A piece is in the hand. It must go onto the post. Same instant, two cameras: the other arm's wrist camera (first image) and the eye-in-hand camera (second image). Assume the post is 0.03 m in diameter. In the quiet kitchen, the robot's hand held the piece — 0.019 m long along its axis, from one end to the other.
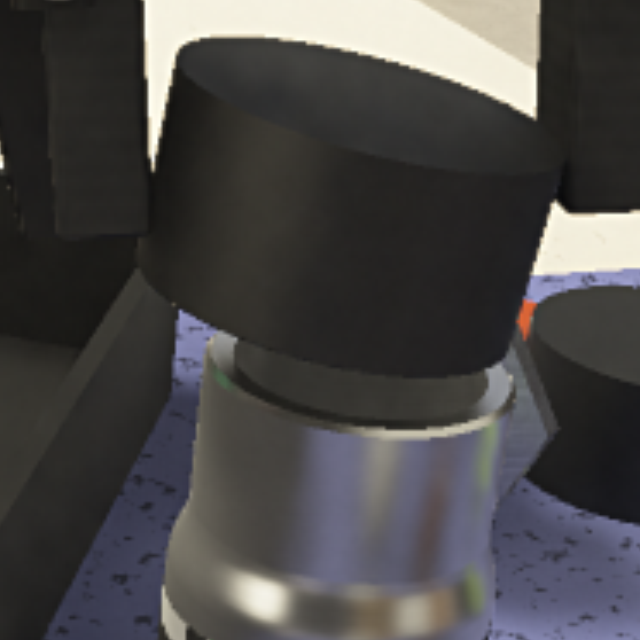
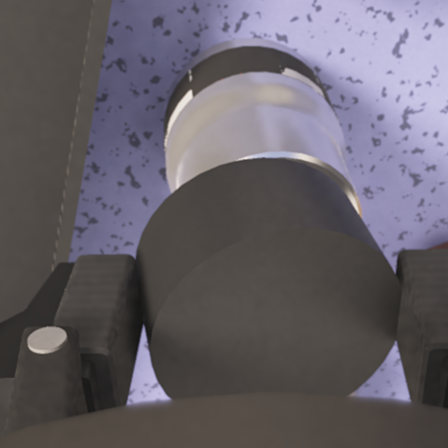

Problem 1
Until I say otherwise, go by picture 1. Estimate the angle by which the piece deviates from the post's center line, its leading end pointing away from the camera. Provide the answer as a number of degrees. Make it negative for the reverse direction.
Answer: -3

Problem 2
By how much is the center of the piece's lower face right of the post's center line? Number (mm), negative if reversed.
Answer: -4.3

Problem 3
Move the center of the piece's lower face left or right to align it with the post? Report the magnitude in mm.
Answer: Right, 4.3 mm

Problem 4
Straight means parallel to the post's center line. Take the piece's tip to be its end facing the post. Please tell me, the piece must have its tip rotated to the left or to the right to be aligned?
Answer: To the right.

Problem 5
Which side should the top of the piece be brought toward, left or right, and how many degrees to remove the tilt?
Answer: Left, 6°

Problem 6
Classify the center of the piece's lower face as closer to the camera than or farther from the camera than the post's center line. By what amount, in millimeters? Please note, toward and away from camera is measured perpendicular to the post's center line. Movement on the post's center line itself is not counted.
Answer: Closer, 0.8 mm
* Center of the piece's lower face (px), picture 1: [324, 298]
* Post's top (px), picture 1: [361, 364]
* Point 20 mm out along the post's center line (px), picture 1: [390, 159]
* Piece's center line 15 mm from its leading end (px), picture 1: [363, 142]
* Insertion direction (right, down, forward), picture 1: [-0.12, 0.83, 0.54]
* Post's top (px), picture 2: [272, 235]
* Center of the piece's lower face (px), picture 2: [249, 260]
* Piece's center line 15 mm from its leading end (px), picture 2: [273, 321]
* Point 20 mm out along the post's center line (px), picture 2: [290, 316]
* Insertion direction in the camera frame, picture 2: [-0.11, -0.66, 0.74]
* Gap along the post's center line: 6.3 mm
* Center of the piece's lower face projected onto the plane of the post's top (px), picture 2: [245, 236]
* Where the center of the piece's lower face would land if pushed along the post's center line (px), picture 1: [315, 361]

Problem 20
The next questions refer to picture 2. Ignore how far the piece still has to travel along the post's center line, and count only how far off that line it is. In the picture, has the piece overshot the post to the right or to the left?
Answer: It has overshot to the left.

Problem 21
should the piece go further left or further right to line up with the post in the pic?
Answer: further right
